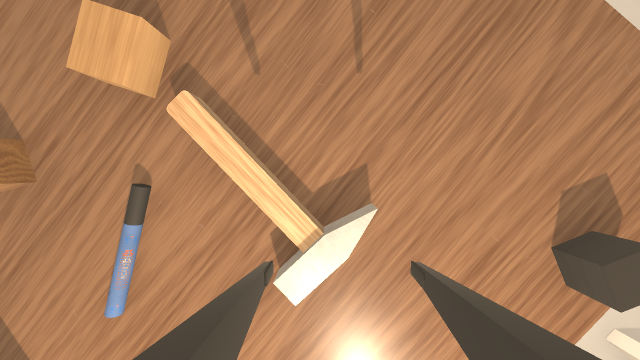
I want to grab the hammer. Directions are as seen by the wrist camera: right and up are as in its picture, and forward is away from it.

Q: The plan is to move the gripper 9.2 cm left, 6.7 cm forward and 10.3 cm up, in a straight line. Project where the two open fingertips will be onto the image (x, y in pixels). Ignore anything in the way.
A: [186, 124] and [277, 123]

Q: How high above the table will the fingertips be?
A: 3.2 cm

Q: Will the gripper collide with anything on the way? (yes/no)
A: no

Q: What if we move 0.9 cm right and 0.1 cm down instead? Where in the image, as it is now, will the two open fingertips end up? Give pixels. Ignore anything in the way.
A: [287, 268] and [424, 269]

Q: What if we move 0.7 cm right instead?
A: [284, 266] and [421, 267]

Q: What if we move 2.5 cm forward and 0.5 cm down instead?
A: [280, 260] and [396, 261]

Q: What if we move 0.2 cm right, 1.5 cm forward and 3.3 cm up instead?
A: [280, 208] and [404, 208]
